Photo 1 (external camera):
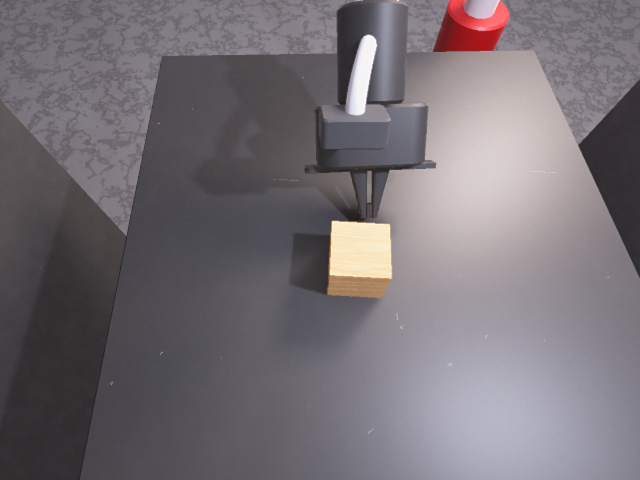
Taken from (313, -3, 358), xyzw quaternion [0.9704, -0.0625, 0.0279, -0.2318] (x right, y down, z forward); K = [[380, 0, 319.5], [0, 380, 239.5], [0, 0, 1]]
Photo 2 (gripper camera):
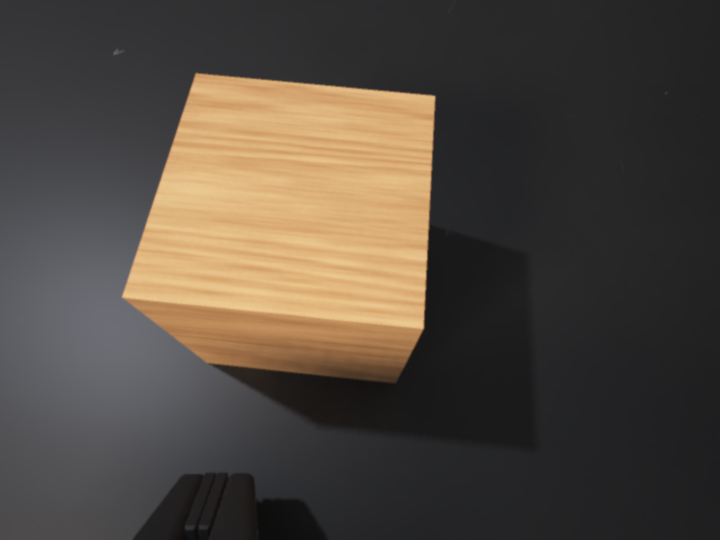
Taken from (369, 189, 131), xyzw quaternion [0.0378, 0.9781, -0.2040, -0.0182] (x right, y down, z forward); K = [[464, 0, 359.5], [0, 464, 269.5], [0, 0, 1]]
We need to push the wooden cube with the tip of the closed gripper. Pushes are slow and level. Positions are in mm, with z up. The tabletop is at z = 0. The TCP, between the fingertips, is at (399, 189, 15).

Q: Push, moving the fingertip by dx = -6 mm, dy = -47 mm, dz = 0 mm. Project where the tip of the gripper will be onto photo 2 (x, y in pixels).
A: (247, 288)

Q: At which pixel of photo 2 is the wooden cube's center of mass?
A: (307, 245)

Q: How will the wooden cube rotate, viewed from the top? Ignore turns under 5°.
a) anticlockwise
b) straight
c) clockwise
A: c

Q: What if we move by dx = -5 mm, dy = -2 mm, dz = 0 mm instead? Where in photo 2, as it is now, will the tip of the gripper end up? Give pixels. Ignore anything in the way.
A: (242, 472)
